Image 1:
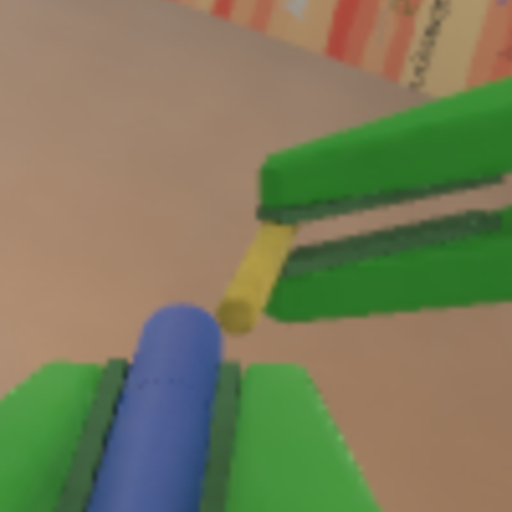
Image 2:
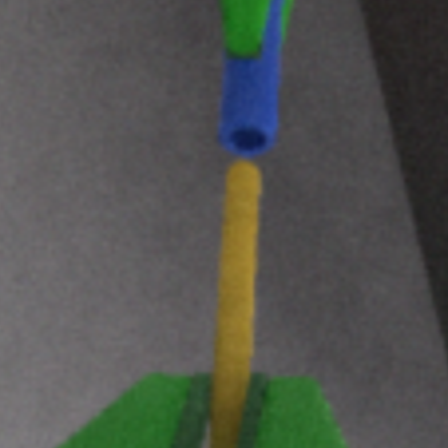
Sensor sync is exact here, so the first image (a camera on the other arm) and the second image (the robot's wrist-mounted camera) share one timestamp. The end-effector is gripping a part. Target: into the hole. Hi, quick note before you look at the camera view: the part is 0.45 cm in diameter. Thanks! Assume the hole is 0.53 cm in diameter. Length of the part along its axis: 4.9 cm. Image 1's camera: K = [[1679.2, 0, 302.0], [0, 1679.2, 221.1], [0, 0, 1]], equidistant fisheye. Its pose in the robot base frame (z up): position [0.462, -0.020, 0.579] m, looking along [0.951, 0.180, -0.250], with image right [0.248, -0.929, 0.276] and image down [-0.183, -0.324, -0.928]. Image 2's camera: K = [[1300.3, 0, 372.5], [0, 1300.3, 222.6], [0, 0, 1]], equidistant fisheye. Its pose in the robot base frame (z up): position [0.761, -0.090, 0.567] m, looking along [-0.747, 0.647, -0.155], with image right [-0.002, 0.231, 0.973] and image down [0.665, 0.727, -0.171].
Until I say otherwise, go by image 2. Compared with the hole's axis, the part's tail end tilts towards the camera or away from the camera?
Towards

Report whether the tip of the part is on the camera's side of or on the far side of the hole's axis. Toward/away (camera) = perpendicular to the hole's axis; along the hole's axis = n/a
Camera's side

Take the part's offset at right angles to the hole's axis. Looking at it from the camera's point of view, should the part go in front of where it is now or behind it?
behind
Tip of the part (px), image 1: (234, 320)
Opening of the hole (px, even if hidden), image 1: (181, 342)
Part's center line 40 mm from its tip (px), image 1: (276, 234)
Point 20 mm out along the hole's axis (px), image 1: (192, 292)
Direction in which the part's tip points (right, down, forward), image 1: [-0.10, 0.21, -0.97]
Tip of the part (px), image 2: (243, 165)
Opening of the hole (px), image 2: (246, 140)
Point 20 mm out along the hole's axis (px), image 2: (239, 259)
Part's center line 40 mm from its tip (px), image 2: (229, 418)
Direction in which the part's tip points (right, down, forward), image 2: [-0.02, -0.77, 0.63]
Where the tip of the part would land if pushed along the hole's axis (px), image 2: (246, 119)
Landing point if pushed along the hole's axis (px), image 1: (231, 341)
